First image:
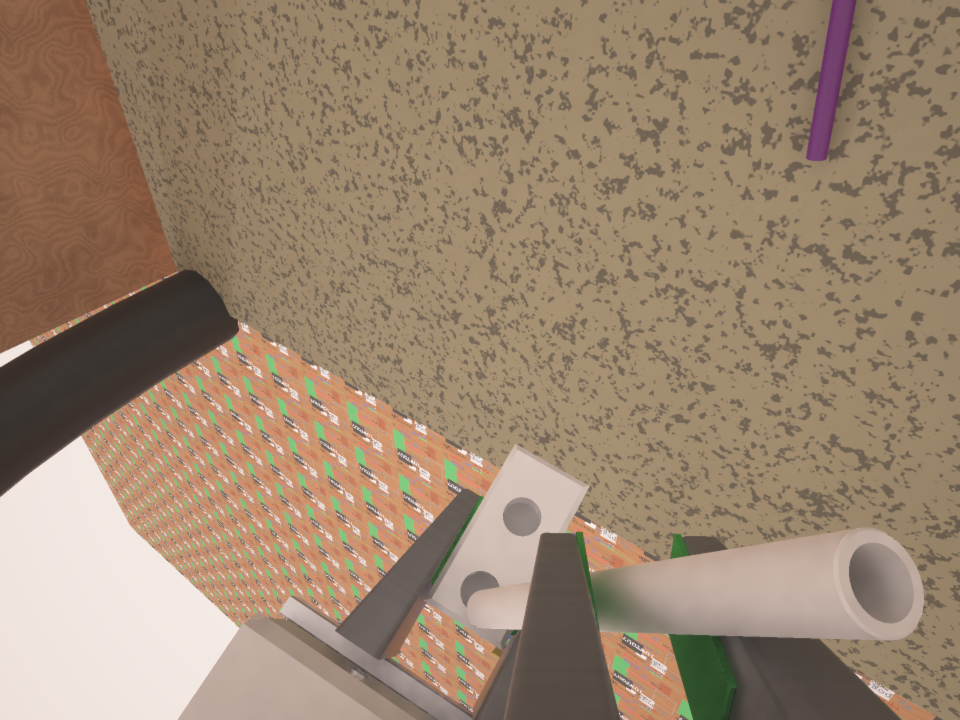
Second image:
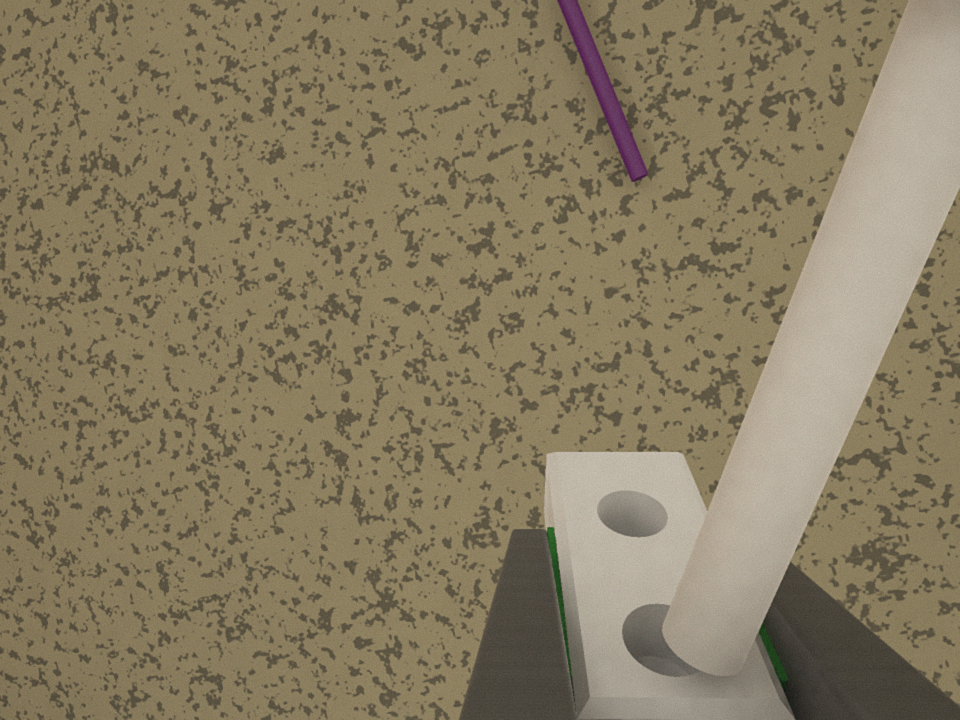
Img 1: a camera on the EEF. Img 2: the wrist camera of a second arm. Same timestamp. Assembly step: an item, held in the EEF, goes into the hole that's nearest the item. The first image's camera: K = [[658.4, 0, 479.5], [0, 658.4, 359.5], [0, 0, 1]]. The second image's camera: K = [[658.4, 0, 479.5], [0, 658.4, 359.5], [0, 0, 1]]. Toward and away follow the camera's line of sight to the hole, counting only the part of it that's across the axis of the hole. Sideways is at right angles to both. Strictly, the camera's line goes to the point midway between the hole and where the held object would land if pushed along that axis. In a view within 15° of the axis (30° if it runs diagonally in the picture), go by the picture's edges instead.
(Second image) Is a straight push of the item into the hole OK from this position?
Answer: No. Swing the item's back end 9 degrees to the left and 14 degrees toward the viewer, pivoting on its tip. Move the item 0.4 cm to the left and 0.2 cm away from the viewer. Then slide it straight in.

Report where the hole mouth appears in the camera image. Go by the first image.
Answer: (480, 591)

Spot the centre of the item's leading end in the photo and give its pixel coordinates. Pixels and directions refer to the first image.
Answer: (484, 609)

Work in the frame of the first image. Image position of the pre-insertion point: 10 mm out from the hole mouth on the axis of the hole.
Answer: (479, 590)

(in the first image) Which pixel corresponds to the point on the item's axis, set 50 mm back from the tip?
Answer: (547, 604)

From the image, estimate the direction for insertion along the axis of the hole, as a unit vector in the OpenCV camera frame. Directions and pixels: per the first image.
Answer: [0.02, 0.36, 0.93]

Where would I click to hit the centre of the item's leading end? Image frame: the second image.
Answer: (702, 643)

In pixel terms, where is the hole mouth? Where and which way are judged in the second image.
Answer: (666, 638)

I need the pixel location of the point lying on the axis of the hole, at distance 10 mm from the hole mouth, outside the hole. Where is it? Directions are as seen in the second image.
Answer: (675, 583)

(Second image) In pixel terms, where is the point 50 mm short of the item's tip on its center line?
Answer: (864, 258)

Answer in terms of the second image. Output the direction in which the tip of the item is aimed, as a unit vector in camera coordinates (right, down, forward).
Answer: [-0.22, 0.92, 0.32]

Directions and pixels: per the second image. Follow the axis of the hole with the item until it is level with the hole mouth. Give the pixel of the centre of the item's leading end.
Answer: (698, 660)

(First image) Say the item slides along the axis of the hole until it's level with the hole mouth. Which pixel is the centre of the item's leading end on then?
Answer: (484, 609)
